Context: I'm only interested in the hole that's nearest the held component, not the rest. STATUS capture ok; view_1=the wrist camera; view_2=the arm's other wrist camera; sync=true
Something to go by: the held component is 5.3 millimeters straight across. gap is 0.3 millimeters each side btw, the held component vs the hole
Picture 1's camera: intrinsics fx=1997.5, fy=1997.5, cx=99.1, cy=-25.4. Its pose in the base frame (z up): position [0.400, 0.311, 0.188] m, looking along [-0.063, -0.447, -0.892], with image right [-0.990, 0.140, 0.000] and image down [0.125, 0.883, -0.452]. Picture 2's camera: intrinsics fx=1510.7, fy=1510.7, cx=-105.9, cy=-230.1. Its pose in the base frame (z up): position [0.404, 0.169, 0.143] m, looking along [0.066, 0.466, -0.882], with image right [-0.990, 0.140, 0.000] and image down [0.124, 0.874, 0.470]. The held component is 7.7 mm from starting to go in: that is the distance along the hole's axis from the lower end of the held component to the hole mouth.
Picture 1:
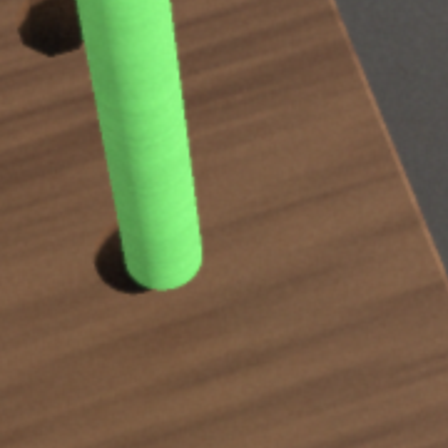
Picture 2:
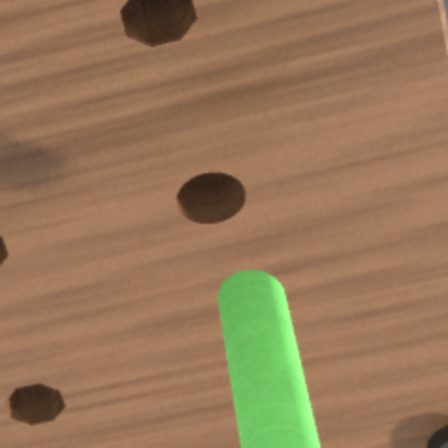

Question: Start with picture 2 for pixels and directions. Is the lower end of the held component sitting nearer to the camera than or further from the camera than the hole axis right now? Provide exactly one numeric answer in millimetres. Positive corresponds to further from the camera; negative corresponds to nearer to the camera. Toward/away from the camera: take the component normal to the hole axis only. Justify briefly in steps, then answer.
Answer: Picture 2: leading end at [250, 294], hole at [211, 198]
Picture 1: leading end at [164, 260], hole at [133, 256]
Let g be the gap along the axis, d the offset away from picture 2's camera, and s the offset to the right in picture 2
s ≈ 1.1 mm
In picture 2 it looks 7.8 mm out along the axis: 0.71 g + 0.71 d = 7.8
In picture 1 it looks -0.2 mm out along the axis: 0.32 g - 0.89 d + 0.32 s = -0.2
Solving: g = 7.6 mm, d = 3.4 mm
Answer: 3.4
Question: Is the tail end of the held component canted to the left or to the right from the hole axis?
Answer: left
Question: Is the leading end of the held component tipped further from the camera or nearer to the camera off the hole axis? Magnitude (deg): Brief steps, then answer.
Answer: Leading end at [250, 294]
10 mm back along its center line: [266, 376]
If it were straight, that would be at [278, 398]
The difference has a component of 20.5 px nearer to the camera
At about 9.19 px/mm, that's 20.5 / 9.19 = 2.2 mm
Its tail end leans asin(2.2 / 10) = 13° that way, so its leading end points further from the camera
Answer: further, 13°
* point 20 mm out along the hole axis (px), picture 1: [137, 154]
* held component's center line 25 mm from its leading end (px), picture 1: [130, 46]
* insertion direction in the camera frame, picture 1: [0.00, 0.45, 0.89]
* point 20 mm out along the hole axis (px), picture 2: [262, 397]
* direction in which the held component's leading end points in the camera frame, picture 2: [0.11, -0.28, 0.95]
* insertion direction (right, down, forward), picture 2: [0.00, -0.47, 0.88]
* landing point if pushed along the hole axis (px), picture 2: [231, 224]
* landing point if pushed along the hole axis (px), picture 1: [161, 294]
